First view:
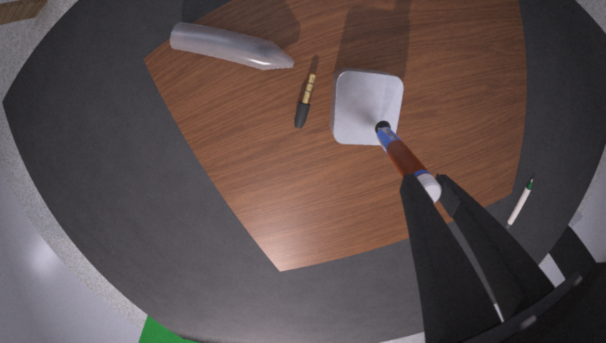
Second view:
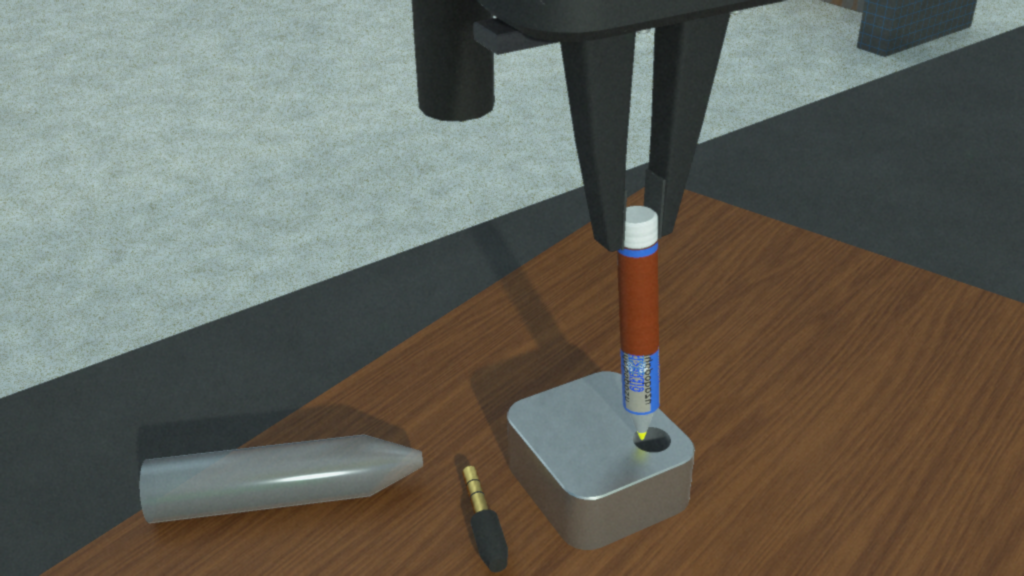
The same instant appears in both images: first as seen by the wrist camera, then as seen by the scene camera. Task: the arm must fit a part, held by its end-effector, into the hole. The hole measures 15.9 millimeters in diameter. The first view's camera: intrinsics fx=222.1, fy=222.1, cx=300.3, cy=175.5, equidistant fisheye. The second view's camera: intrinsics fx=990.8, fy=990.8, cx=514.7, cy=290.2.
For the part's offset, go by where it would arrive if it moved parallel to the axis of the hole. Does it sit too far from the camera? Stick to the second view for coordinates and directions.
No.
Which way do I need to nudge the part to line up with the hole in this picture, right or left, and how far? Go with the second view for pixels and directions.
Right, 4.0 mm
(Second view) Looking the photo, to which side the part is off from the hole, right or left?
Left
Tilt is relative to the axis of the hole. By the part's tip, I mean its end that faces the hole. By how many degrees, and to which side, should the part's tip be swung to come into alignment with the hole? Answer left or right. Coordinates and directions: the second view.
4 degrees, left
